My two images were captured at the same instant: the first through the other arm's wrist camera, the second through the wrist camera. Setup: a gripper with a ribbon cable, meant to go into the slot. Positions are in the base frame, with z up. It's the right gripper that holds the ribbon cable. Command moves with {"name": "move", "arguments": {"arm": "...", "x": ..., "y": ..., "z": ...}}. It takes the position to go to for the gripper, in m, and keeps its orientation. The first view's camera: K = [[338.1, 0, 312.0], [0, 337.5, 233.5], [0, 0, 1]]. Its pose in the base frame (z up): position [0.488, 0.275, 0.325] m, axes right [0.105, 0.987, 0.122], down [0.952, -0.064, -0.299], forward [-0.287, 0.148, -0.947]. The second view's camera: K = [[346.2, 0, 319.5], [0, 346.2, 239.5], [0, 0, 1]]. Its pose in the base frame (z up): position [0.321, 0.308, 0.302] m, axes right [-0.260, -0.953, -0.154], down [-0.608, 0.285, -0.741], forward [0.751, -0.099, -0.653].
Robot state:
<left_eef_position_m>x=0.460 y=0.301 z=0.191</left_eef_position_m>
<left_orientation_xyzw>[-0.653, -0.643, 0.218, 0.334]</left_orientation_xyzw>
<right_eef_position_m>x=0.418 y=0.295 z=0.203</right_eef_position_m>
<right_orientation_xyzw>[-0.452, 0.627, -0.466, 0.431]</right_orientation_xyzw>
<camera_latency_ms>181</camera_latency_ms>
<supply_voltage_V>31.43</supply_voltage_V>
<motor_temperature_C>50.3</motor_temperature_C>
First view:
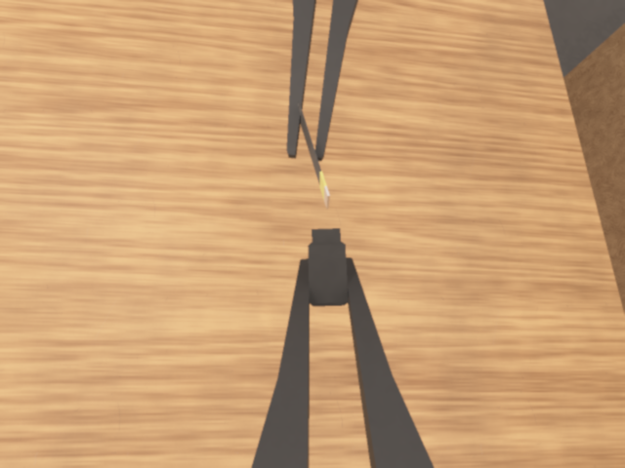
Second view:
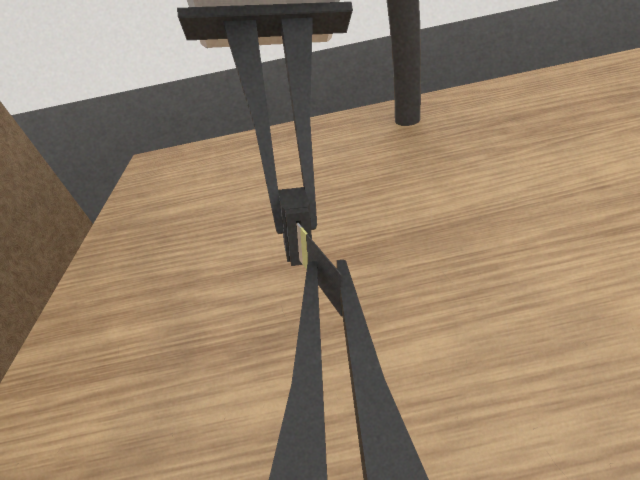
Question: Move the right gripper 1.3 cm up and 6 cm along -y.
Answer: {"name": "move", "arguments": {"arm": "right", "x": 0.418, "y": 0.235, "z": 0.216}}
